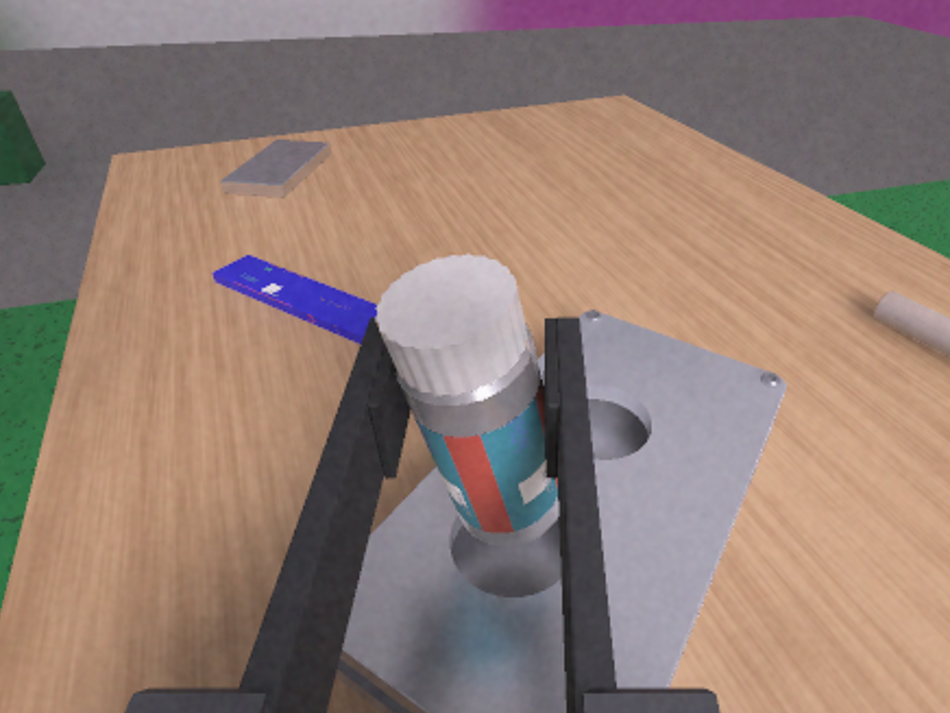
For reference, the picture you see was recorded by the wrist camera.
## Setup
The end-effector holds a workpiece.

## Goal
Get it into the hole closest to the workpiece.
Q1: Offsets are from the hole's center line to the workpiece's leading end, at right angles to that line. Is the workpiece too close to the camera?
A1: No.
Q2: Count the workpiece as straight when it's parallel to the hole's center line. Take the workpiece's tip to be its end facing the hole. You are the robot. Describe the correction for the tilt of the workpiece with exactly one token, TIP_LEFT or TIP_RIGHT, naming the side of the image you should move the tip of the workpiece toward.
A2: TIP_LEFT
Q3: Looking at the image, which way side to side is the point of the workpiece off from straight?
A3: Right
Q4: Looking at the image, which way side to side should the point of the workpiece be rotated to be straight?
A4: Left
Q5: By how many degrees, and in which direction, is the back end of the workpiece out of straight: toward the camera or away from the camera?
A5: 6°, toward the camera
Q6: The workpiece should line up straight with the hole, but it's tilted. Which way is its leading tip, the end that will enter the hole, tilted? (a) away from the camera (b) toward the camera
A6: a
